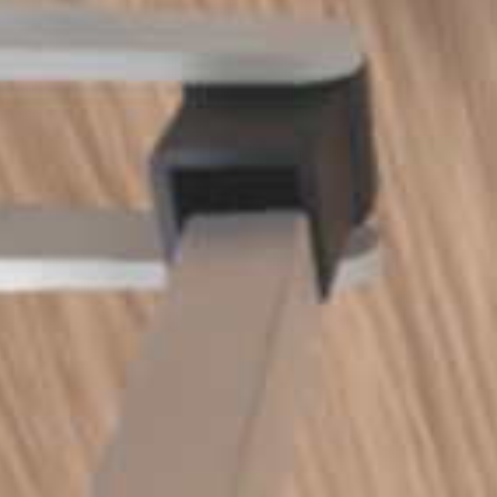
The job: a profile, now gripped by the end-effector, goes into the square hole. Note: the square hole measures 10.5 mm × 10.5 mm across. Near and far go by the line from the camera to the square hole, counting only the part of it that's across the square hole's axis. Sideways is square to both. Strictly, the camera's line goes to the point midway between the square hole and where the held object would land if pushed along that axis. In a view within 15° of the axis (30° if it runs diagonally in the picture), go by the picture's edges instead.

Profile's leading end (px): (254, 268)
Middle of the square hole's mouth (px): (241, 229)
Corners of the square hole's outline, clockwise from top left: (169, 170), (294, 167), (309, 285), (189, 288)
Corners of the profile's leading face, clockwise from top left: (184, 216), (304, 210), (321, 318), (206, 324)
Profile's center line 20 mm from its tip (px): (222, 386)
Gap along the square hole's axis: 2 mm
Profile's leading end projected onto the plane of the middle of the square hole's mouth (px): (259, 257)
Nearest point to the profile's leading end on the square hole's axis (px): (236, 240)
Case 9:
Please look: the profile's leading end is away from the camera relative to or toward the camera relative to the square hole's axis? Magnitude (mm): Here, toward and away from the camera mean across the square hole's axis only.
2 mm away
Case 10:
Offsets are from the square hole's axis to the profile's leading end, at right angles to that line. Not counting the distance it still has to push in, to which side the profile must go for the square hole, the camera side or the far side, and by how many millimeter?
To the camera side, 2 mm.
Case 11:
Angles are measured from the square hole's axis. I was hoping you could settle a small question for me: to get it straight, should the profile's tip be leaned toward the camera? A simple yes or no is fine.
No
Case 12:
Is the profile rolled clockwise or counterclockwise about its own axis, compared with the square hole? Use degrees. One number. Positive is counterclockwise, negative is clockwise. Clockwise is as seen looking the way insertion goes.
1.2
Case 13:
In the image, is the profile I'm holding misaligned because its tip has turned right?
No
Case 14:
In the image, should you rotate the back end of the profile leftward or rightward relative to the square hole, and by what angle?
Leftward, 3.1°
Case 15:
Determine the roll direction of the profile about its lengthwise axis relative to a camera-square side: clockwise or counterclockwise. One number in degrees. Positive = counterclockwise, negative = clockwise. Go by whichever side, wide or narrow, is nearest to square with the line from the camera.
22.8
